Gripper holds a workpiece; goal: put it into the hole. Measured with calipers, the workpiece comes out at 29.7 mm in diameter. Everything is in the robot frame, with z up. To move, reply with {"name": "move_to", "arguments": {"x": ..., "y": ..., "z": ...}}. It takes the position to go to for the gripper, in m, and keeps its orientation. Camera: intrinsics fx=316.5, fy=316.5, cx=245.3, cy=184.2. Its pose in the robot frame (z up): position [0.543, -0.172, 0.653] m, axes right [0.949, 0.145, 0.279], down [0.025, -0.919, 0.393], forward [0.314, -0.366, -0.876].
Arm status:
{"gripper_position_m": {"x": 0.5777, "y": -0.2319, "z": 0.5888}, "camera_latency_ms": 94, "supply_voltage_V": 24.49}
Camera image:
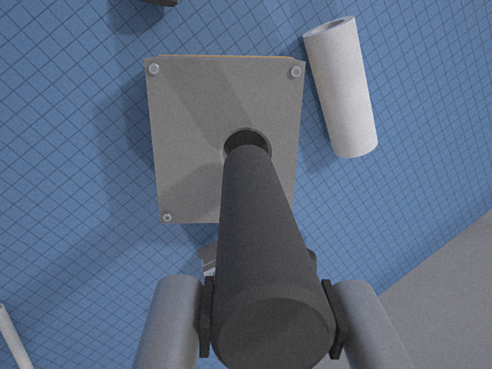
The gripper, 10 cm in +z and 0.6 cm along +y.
{"name": "move_to", "arguments": {"x": 0.5777, "y": -0.2259, "z": 0.6888}}
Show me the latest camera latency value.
94 ms
